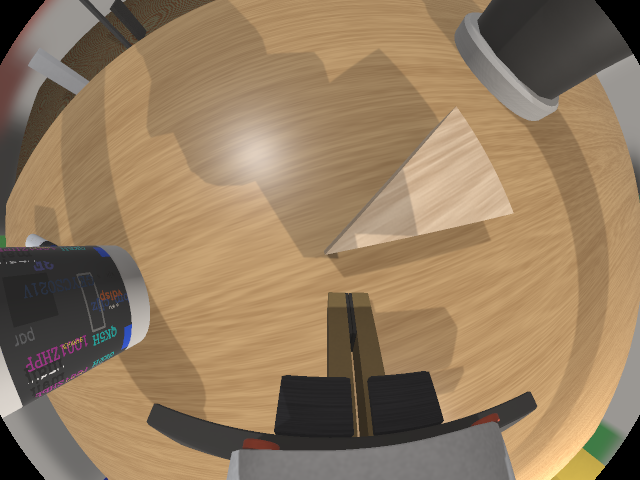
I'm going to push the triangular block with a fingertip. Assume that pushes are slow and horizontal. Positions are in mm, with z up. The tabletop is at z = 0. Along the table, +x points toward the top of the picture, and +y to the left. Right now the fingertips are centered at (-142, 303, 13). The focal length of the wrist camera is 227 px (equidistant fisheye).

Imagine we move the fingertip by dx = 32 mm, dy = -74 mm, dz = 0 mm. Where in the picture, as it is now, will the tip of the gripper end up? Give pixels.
(505, 219)

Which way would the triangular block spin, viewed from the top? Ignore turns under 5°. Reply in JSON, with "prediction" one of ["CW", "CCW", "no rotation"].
{"prediction": "no rotation"}

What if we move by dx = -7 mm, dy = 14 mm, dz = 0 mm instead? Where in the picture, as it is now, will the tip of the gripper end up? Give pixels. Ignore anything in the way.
(308, 320)

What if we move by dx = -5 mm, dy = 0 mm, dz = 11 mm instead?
(350, 328)
